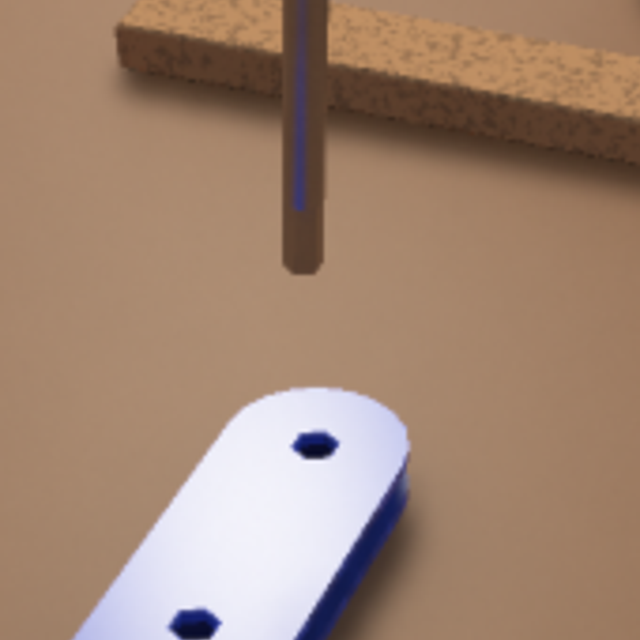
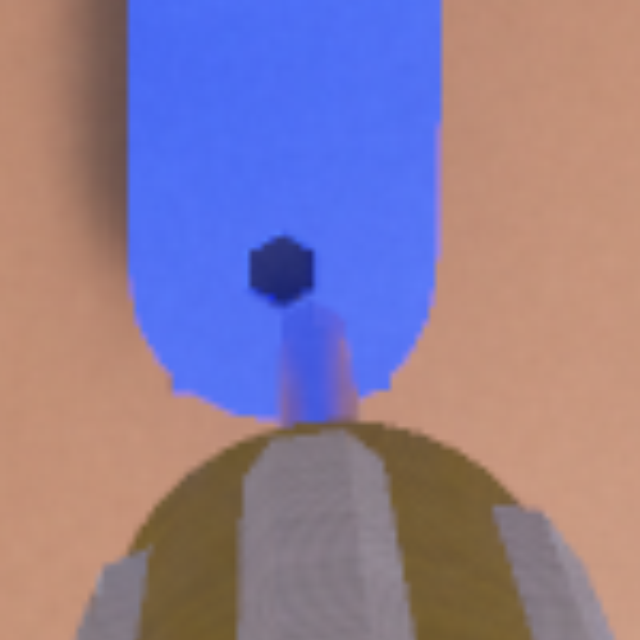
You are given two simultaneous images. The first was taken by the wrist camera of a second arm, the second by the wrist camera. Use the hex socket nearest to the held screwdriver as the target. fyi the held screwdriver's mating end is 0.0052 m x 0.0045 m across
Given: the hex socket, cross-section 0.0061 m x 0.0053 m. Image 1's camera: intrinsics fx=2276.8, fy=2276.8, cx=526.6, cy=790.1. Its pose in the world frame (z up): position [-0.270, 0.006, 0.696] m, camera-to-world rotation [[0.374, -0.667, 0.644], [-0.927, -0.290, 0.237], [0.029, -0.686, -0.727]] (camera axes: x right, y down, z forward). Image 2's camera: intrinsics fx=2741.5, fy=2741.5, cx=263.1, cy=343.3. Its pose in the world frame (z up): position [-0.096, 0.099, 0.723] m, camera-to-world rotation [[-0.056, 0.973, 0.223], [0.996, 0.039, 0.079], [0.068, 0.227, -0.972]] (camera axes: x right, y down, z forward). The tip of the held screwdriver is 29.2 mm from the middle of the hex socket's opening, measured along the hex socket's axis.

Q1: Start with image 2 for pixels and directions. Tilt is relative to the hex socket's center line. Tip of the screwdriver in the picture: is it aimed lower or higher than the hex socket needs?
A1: lower
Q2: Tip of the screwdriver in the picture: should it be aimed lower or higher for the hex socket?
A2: higher
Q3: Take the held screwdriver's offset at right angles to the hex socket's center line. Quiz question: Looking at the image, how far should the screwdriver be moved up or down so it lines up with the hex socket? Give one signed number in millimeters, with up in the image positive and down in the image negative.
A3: -1.4 mm
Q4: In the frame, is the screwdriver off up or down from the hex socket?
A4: up
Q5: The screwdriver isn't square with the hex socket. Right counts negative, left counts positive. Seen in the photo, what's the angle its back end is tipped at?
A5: 4°
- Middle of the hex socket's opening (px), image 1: [315, 445]
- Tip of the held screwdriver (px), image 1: [302, 265]
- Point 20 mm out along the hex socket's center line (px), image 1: [309, 321]
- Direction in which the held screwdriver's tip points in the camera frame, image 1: [-0.08, 0.65, 0.76]
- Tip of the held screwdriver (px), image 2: [311, 334]
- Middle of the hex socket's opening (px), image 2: [281, 271]
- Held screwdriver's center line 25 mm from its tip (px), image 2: [318, 413]
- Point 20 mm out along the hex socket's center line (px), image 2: [301, 324]
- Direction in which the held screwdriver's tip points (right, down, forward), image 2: [0.00, -0.20, 0.98]
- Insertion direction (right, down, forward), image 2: [-0.07, -0.23, 0.97]
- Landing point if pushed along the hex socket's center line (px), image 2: [281, 254]
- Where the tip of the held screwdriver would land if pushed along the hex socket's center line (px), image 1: [311, 451]
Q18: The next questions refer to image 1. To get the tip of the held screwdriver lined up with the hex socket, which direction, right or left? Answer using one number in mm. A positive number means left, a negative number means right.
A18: -0.5
